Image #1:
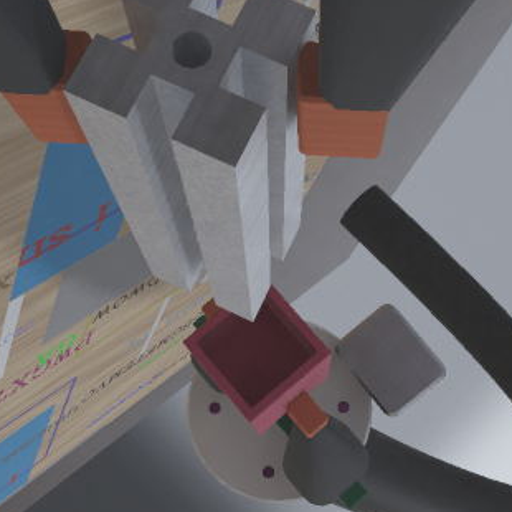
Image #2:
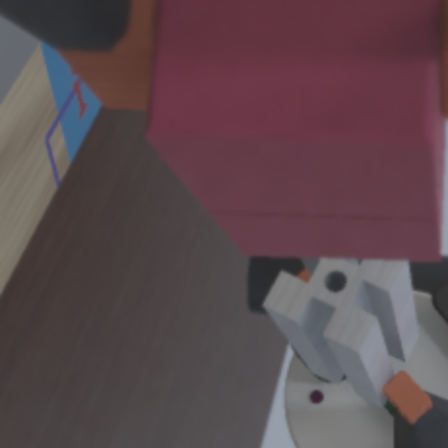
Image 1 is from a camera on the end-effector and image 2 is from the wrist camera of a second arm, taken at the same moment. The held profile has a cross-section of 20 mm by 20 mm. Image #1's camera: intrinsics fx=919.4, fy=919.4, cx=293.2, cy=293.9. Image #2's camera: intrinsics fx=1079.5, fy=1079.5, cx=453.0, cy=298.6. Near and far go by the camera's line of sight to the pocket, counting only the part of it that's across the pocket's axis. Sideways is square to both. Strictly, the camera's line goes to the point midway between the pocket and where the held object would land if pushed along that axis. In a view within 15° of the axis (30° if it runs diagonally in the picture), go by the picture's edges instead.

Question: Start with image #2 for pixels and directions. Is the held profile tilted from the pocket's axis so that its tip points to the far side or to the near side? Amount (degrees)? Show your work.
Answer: Tip at (335, 281)
50 mm back along its center line: (358, 336)
If it were straight, that would be at (359, 326)
The difference has a component of 8.5 px to the near side
At about 4.24 px/mm, that's 8.5 / 4.24 = 2.0 mm
Its rear end leans asin(2.0 / 50) = 2° that way, so its tip points to the far side
Final answer: 2 deg to the far side
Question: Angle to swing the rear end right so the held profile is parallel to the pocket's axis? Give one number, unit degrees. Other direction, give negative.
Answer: +1
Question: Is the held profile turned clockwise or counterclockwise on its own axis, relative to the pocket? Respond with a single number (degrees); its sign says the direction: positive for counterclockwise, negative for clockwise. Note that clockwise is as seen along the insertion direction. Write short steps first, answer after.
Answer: Across its tip, its midline runs from (310, 328) to (360, 235)
Matched to the pocket, that would run from (332, 333) to (338, 230)
So it's rolled about 24° counterclockwise
Final answer: +24
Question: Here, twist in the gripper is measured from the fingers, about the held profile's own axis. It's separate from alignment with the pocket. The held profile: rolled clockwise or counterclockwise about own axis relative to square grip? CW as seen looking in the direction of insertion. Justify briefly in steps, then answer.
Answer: Across its tip, its midline runs from (310, 328) to (360, 235)
Square in the fingers, that would run from (294, 316) to (375, 246)
So it's rolled about 22° clockwise
Final answer: Clockwise
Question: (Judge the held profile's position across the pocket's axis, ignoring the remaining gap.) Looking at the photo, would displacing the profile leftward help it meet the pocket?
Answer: No
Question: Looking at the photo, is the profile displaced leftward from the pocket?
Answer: Yes
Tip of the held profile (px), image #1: (227, 250)
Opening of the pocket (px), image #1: (256, 347)
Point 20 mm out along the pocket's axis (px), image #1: (251, 332)
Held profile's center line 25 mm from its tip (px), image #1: (219, 204)
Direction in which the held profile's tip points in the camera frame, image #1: [-0.02, 0.25, 0.97]
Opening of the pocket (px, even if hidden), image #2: (348, 165)
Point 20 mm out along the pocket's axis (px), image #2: (361, 206)
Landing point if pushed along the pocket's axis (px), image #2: (287, 190)
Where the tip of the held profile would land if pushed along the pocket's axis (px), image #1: (247, 312)
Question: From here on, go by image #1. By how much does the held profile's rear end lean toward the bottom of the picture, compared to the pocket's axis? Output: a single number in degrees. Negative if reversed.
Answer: -2
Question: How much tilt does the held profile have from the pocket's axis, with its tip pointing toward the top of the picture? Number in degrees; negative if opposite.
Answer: -2
